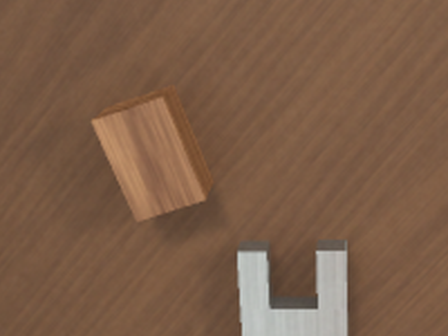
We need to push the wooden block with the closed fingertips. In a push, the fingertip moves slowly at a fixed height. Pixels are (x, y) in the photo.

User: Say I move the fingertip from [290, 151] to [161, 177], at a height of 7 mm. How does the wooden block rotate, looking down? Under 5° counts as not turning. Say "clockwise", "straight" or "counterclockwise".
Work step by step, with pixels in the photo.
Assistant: In the photo, it goes mostly left.
The center of mass is at [155, 153].
The push's line passes below the center of mass.
Pushing left, below the center of mass, turns it clockwise.
Answer: clockwise
